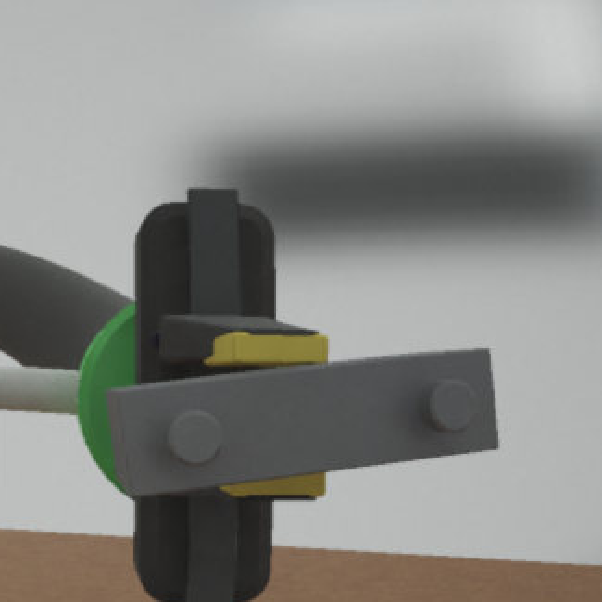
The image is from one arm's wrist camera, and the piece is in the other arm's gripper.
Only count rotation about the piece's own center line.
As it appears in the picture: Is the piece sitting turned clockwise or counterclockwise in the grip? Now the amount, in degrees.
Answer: 8 degrees counterclockwise
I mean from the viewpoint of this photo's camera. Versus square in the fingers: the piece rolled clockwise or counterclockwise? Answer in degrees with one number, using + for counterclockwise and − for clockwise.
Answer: 8
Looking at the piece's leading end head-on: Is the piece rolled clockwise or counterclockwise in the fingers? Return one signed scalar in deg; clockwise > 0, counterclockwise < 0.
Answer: -8
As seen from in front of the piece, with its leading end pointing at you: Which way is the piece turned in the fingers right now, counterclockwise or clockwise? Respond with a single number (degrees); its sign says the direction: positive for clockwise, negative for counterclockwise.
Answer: -8
